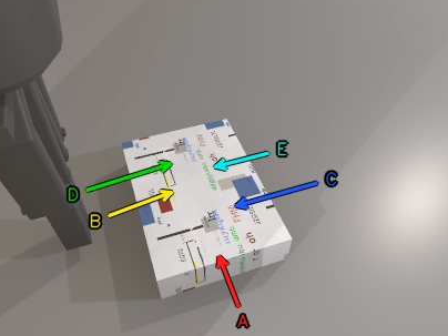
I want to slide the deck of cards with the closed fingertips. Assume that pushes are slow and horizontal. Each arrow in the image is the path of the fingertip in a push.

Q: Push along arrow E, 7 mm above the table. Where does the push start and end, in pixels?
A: From (267, 153) to (215, 166)

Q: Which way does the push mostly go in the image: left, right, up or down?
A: left

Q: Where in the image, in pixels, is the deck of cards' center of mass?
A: (198, 196)

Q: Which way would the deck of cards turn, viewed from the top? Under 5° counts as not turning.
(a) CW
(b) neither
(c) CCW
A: c
